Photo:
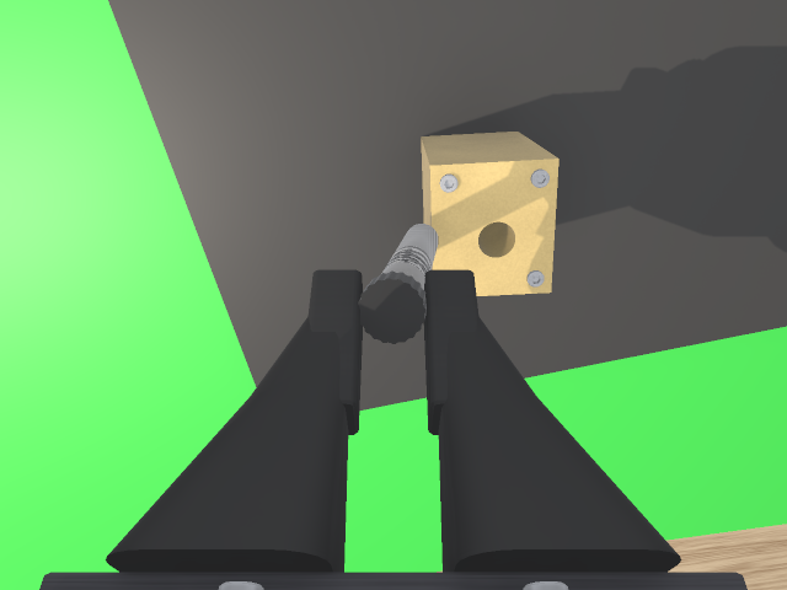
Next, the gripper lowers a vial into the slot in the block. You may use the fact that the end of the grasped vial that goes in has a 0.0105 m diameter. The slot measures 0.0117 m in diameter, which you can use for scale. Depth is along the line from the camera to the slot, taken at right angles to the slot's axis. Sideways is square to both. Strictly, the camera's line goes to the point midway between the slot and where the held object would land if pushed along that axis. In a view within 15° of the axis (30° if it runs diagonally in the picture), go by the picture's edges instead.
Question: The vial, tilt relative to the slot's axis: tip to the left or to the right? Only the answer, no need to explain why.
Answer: right

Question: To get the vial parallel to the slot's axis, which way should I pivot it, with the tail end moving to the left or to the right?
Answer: right

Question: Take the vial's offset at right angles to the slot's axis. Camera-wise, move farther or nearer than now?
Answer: Farther

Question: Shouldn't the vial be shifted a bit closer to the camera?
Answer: No

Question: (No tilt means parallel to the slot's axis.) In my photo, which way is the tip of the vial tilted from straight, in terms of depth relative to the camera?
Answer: Away from the camera

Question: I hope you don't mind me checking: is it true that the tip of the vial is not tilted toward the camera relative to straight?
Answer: Yes
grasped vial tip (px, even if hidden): (422, 239)
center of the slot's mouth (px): (496, 240)
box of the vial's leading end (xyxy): [407, 224, 437, 254]
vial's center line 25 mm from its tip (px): (414, 256)
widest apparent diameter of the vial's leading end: 30 px
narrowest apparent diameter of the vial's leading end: 29 px
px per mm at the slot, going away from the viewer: 3.0
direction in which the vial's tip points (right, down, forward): [0.13, -0.27, 0.95]
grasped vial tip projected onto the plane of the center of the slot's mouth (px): (421, 238)
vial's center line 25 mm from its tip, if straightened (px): (426, 267)
